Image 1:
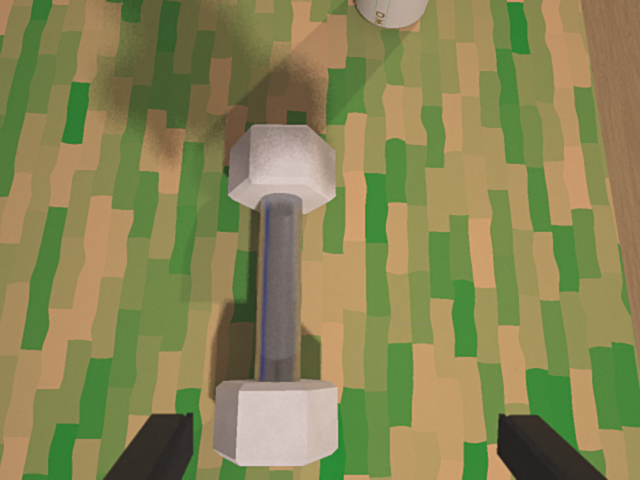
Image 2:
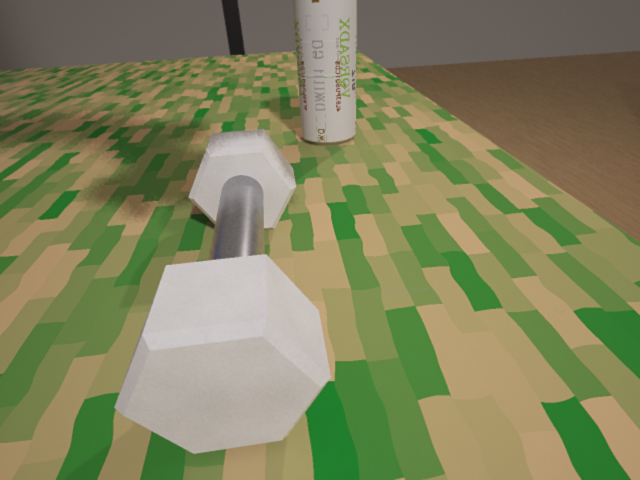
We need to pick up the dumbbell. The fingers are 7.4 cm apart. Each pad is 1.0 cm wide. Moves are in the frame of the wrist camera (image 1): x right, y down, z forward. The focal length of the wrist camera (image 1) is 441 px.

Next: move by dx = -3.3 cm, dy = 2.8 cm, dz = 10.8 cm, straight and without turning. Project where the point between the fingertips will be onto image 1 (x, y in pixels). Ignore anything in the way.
[265, 393]

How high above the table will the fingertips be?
4.0 cm

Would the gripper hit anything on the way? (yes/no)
no

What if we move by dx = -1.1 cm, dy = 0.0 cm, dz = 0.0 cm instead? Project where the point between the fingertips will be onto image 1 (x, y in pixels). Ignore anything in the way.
[302, 432]

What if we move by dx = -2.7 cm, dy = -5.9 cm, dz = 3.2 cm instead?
[254, 202]

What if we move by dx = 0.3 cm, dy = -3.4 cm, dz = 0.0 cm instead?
[360, 294]
